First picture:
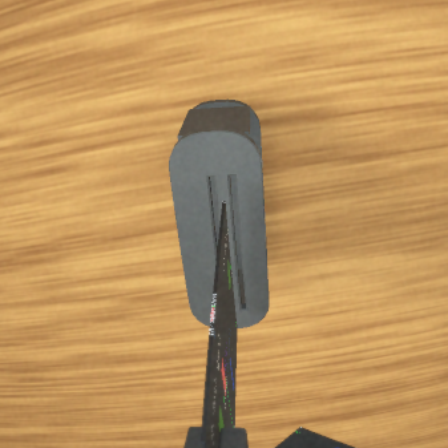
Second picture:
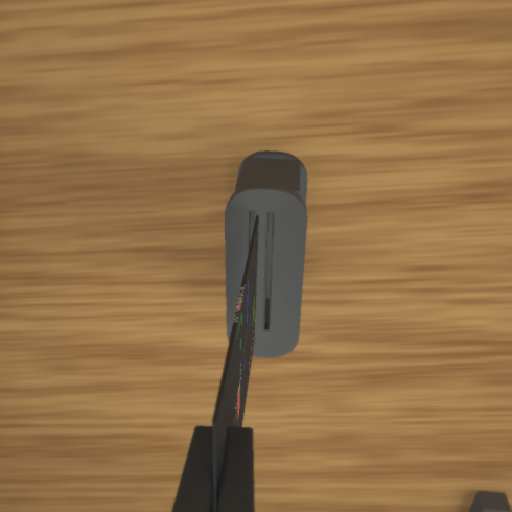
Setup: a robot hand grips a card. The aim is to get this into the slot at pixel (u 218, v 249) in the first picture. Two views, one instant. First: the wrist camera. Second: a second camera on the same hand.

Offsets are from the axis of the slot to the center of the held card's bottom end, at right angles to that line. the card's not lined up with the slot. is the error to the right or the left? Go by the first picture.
to the right
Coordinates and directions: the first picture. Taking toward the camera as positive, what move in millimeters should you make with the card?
2.7 mm
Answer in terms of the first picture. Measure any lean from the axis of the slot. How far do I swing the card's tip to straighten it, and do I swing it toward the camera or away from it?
3°, away from the camera
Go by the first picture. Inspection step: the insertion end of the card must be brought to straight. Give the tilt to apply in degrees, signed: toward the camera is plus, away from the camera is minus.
-3°
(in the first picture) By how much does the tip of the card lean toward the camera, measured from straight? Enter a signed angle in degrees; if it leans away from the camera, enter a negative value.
3°
